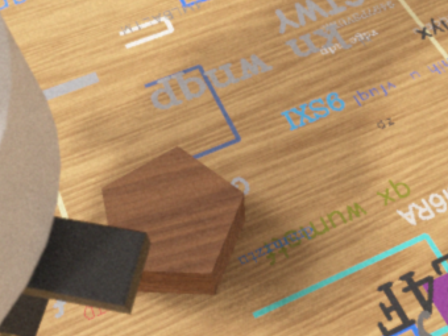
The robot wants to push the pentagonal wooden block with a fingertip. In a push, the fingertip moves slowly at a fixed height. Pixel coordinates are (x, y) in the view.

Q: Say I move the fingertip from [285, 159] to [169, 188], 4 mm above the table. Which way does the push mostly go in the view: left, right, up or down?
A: left

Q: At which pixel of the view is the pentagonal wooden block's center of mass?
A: [174, 225]

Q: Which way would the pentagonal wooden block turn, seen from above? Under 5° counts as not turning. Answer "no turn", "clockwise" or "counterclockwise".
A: counterclockwise
